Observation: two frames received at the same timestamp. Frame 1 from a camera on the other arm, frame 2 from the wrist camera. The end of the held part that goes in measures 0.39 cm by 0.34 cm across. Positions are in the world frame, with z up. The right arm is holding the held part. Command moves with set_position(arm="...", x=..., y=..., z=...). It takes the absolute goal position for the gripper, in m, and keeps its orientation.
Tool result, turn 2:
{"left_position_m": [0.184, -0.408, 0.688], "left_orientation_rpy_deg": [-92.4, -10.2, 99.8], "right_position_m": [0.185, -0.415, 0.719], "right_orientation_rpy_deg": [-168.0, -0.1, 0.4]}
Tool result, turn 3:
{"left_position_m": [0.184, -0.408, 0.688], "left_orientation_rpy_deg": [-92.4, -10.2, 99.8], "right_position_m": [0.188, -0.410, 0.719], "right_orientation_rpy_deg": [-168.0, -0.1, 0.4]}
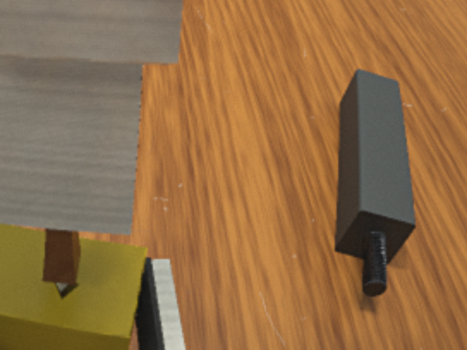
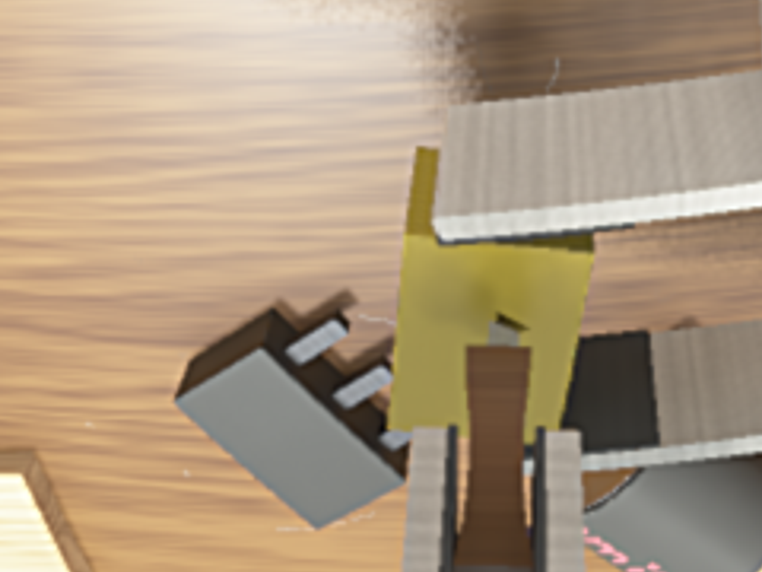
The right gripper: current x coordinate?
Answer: 0.188

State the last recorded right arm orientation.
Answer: [-168.0, -0.1, 0.4]

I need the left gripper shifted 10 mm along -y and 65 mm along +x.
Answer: set_position(arm="left", x=0.249, y=-0.418, z=0.688)
